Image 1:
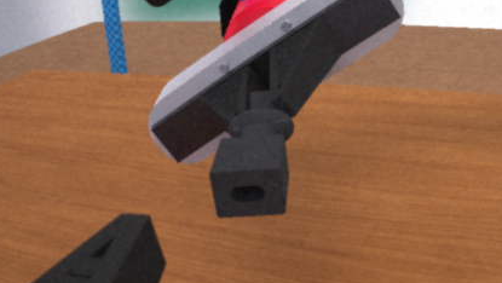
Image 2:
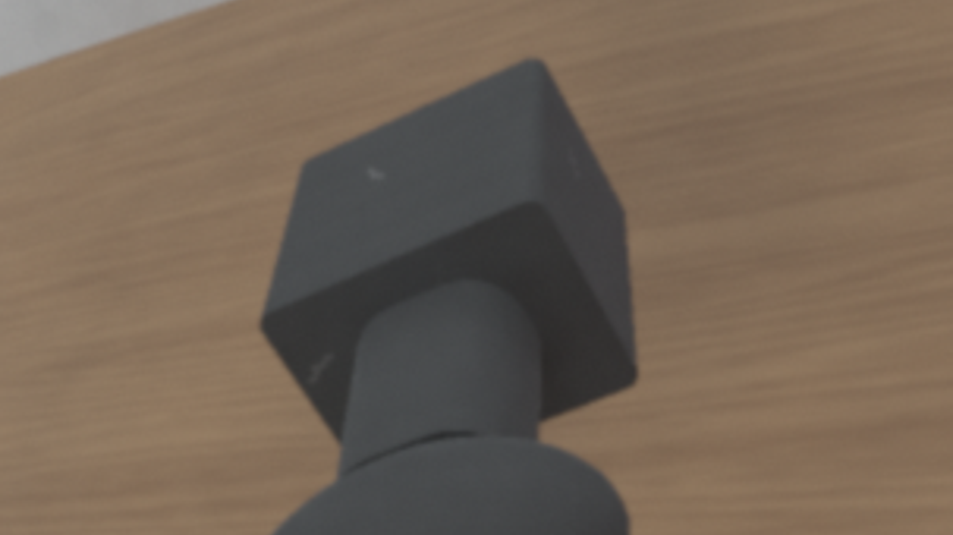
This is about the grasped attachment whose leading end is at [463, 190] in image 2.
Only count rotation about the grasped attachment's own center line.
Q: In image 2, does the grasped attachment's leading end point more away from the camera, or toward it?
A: Away
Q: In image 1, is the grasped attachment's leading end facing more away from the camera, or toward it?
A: Toward
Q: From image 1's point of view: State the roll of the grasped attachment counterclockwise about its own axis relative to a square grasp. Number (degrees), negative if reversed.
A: -29
